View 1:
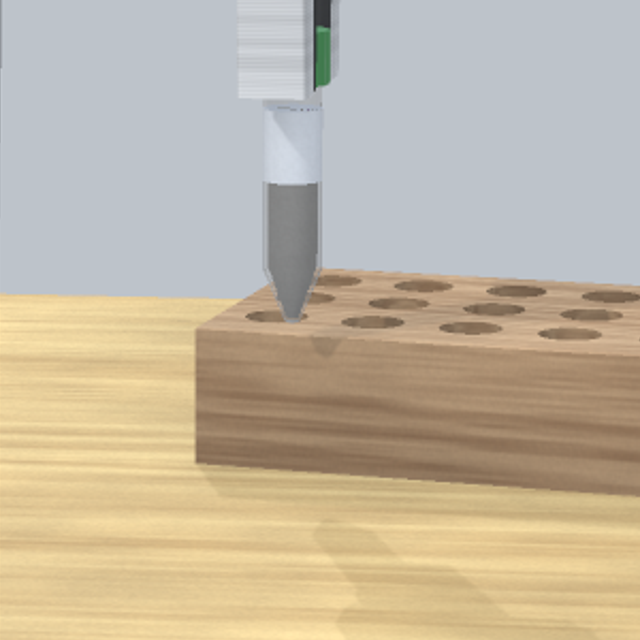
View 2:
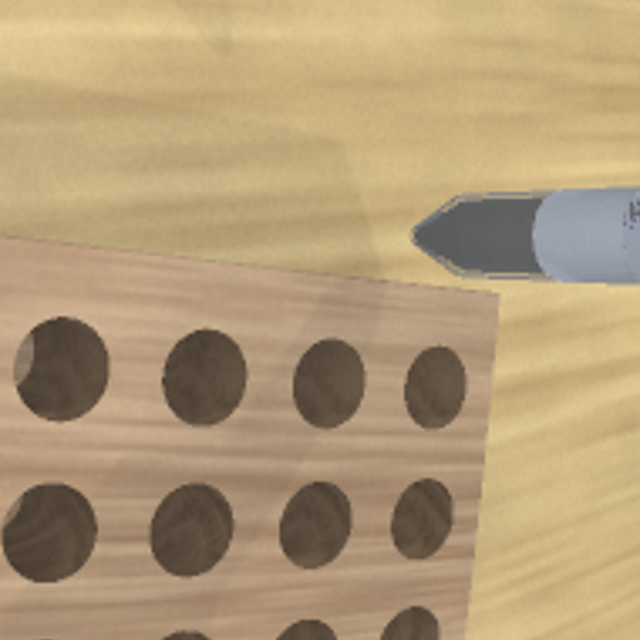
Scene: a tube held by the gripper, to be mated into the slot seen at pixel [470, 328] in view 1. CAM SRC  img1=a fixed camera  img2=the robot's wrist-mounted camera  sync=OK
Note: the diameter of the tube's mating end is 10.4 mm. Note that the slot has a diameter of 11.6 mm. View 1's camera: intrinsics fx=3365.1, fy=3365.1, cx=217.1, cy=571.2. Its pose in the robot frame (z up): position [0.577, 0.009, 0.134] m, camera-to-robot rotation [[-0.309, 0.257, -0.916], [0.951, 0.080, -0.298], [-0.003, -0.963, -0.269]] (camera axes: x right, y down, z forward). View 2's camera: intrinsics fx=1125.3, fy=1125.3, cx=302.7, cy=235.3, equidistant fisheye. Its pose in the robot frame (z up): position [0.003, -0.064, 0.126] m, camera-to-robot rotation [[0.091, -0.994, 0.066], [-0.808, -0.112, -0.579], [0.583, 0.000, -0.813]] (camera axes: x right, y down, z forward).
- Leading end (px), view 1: (292, 321)
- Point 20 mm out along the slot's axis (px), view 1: (472, 218)
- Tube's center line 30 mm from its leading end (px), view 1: (292, 153)
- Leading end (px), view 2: (417, 235)
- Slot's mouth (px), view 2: (205, 378)
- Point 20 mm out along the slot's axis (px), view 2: (305, 398)
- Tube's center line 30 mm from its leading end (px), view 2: (595, 235)
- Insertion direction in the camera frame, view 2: [-0.58, 0.00, 0.81]
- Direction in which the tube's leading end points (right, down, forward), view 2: [-0.58, 0.00, 0.81]
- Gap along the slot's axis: 3 mm
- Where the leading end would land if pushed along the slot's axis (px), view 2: (399, 235)
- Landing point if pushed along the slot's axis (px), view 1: (292, 340)
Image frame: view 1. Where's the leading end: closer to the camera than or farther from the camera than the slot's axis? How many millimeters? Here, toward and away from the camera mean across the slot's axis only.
Closer, 12 mm
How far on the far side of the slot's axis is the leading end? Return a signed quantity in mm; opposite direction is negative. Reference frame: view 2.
+28
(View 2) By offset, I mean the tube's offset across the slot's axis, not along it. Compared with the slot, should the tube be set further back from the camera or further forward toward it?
Further forward
